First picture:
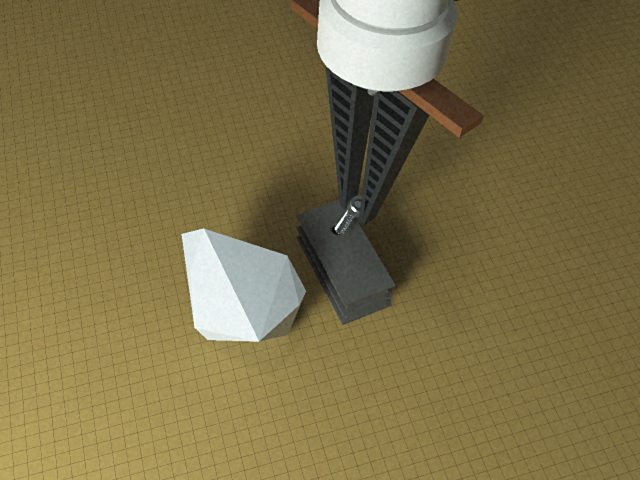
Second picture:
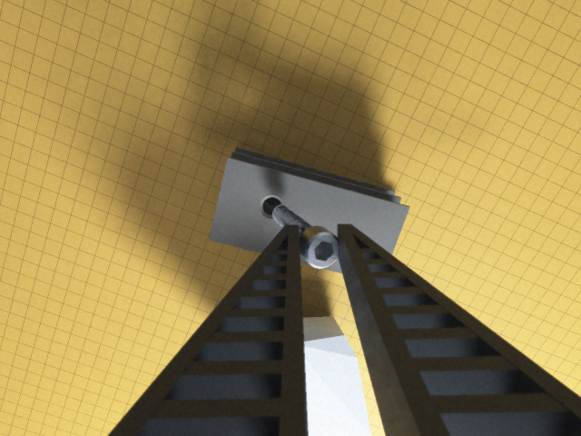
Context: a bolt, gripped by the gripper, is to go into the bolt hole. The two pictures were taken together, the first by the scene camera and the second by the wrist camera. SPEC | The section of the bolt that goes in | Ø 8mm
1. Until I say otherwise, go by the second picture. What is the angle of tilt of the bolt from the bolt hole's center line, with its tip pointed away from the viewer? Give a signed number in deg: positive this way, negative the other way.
3.4
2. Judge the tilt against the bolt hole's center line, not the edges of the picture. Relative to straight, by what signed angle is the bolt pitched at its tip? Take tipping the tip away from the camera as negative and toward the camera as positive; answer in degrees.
-3.4°
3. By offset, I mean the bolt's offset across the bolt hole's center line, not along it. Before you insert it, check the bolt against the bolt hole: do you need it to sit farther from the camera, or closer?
Closer
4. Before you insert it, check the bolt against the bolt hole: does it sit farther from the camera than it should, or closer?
Farther
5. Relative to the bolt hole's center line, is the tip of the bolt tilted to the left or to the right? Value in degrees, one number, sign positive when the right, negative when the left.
-18.4
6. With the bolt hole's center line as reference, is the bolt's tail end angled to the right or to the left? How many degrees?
Right, 18.4°
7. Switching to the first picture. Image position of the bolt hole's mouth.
[337, 229]
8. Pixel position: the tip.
[340, 229]
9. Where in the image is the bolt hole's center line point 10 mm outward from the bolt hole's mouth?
[338, 220]
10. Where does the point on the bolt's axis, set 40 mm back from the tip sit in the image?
[356, 206]
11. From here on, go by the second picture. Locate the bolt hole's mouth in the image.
[272, 207]
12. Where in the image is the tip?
[281, 213]
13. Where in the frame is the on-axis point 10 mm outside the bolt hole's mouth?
[271, 214]
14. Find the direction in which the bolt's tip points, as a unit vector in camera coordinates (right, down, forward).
[-0.33, -0.28, 0.90]
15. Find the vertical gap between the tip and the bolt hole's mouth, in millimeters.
5.0 mm
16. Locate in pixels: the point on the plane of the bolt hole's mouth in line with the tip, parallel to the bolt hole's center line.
[281, 209]
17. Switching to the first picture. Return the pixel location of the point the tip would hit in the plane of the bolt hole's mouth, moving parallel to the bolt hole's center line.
[340, 233]
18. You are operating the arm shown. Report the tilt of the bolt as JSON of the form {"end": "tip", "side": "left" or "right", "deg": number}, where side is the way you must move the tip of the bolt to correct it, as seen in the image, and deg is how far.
{"end": "tip", "side": "right", "deg": 13.7}
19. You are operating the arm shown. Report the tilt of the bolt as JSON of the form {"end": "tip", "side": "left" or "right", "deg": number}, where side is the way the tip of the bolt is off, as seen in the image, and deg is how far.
{"end": "tip", "side": "left", "deg": 13.7}
